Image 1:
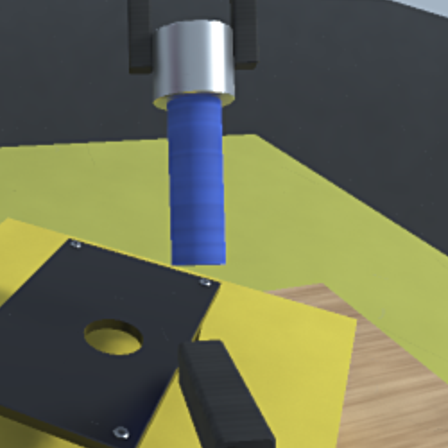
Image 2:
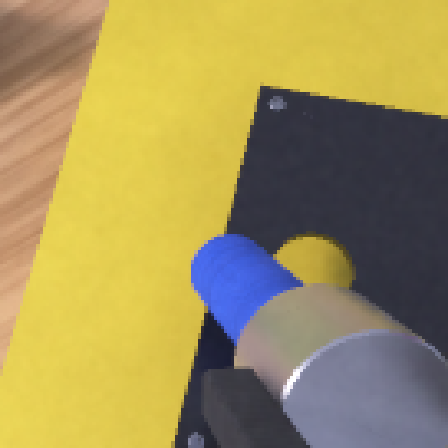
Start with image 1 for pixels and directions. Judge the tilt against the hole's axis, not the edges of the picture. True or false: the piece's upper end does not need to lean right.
false

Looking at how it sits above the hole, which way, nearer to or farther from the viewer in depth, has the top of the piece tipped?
Away from the viewer

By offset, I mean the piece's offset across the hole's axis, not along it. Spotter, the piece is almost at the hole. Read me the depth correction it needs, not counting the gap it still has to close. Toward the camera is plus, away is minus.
+8.2 mm

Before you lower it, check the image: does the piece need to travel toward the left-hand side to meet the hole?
Yes

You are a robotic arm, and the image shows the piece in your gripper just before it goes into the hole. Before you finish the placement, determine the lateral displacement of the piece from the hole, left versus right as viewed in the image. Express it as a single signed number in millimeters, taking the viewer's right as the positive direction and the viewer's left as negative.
+23.7 mm

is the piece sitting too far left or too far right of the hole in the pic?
too far right
